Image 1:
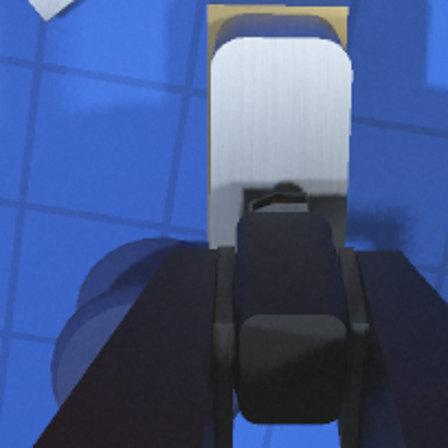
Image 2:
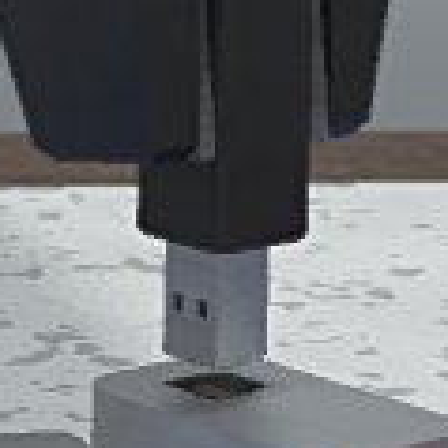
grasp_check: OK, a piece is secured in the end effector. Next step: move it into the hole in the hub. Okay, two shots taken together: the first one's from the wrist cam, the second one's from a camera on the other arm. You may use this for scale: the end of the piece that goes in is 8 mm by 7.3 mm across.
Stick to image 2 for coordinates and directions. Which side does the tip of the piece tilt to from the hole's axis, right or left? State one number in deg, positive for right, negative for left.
0.0
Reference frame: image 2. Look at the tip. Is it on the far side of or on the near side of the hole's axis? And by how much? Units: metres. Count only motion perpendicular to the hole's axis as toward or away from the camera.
0.0001 m to the near side
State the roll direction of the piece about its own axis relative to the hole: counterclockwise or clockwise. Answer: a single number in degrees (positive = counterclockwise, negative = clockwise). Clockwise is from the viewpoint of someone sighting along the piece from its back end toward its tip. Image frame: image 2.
0.0
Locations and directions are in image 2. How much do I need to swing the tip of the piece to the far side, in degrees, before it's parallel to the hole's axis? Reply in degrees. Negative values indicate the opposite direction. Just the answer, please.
0.0
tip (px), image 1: (279, 229)
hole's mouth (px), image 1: (278, 222)
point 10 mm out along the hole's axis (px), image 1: (281, 248)
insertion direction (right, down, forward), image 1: [-0.04, -0.29, 0.96]
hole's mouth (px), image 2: (218, 385)
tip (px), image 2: (218, 356)
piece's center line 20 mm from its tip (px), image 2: (223, 155)
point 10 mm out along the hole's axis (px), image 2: (220, 285)
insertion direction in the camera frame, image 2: [-0.05, 0.99, 0.12]
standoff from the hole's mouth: 0.0029 m
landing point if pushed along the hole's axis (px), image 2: (218, 385)
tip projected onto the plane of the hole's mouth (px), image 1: (279, 222)
